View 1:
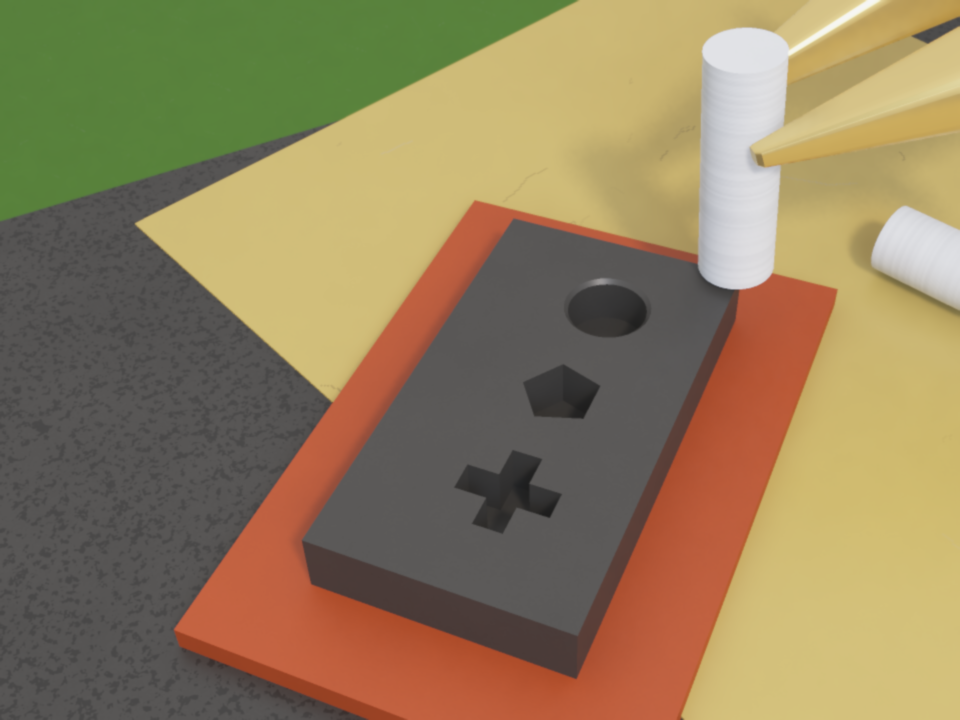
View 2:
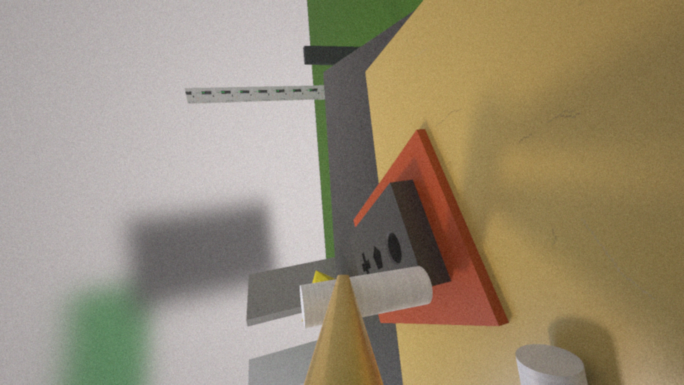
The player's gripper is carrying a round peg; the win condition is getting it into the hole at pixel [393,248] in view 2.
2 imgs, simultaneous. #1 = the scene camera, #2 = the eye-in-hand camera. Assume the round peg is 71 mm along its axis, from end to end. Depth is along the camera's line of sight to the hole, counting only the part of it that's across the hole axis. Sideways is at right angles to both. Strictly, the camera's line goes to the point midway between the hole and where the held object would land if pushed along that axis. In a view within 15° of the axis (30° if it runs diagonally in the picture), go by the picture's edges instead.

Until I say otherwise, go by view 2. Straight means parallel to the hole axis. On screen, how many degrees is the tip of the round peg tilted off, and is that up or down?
3°, down
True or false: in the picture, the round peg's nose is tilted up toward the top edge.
False
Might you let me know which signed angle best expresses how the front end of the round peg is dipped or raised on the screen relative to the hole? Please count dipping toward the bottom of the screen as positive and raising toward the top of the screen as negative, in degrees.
+3°
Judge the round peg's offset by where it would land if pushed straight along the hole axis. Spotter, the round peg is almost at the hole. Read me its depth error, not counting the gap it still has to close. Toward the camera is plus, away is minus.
+31 mm
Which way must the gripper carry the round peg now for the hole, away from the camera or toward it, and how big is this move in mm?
Away from the camera, 31 mm.
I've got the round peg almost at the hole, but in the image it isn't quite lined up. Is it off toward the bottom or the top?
bottom
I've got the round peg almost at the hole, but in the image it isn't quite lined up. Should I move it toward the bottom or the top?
top
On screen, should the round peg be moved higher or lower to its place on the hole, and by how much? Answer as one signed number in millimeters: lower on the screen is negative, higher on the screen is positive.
+26 mm
